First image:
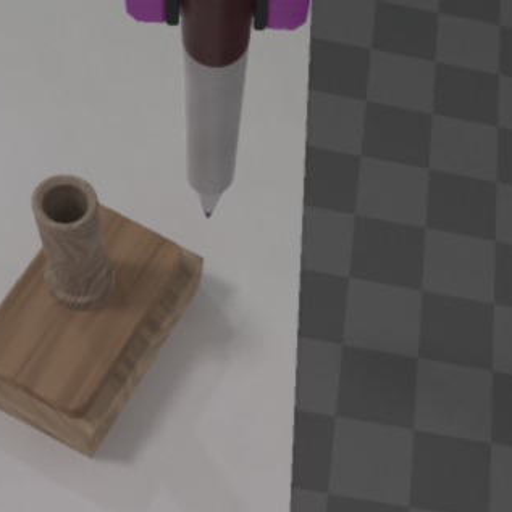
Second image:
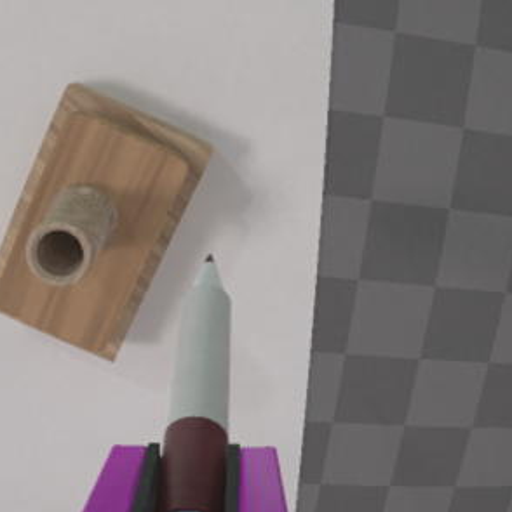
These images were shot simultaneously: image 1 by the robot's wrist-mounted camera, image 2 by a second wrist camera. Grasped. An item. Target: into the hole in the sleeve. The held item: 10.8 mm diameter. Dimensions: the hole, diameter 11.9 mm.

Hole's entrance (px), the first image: (64, 200)
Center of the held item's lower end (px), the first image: (208, 216)
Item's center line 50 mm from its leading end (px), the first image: (213, 87)
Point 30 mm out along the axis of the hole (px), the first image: (45, 103)
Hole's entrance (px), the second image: (58, 254)
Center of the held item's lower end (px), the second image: (210, 256)
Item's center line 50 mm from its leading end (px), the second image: (199, 392)
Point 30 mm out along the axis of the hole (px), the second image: (31, 297)
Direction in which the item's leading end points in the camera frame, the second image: [0.00, -0.49, 0.87]
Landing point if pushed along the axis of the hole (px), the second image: (210, 256)
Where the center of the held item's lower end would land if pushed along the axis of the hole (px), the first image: (208, 216)
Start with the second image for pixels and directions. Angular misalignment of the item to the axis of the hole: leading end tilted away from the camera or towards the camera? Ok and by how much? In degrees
Towards, 12.7 degrees
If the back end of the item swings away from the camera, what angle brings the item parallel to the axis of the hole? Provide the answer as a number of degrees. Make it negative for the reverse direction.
-12.7
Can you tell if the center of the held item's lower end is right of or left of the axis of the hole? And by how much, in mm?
Right, 34.8 mm
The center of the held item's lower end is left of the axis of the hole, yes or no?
No
